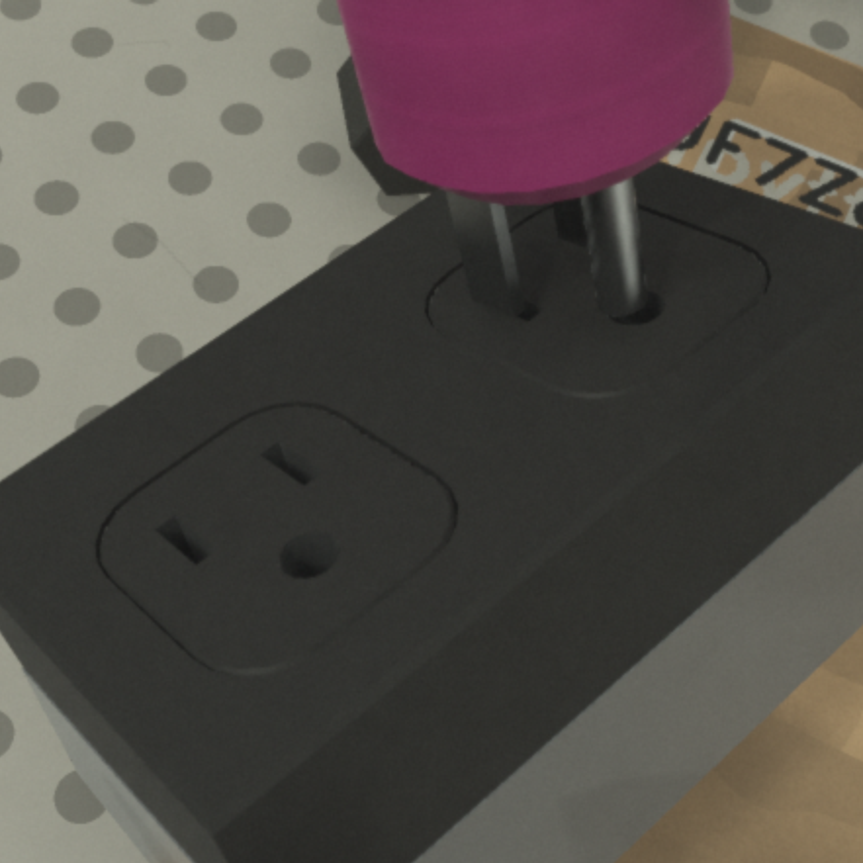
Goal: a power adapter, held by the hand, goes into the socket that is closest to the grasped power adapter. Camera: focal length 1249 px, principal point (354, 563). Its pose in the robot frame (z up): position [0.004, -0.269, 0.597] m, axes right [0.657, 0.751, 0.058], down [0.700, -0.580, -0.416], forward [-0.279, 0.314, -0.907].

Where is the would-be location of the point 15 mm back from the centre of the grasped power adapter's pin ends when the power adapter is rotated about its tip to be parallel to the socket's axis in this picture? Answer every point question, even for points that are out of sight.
(564, 154)
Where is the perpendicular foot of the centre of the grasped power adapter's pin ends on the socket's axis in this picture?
(590, 275)
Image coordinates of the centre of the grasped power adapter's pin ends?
(579, 289)
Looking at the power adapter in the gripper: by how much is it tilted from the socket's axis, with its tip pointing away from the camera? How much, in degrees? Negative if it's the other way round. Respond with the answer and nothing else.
-2.6
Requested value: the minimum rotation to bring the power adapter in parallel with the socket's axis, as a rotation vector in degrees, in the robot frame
[0, 4, 0]
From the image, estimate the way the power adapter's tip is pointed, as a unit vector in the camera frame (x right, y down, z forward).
[0.26, 0.70, 0.67]
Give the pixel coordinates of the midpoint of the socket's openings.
(591, 288)
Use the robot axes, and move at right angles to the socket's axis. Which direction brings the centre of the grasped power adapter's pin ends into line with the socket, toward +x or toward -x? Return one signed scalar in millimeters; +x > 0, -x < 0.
-1
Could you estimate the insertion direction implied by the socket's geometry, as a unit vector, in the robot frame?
[0.42, 0.00, -0.91]
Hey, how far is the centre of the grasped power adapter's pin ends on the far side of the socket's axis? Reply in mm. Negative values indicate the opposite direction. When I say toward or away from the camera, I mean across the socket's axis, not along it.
-2
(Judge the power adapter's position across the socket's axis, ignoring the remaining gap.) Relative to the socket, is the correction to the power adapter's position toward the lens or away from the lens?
Away from the lens
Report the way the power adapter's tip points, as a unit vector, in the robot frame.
[0.47, 0.00, -0.88]
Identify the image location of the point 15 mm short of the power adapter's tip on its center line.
(555, 151)
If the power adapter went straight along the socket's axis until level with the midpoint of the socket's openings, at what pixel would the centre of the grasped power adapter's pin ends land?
(580, 302)
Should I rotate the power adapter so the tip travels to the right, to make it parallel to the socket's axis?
no
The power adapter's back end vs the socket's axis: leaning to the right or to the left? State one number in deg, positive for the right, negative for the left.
-2.7
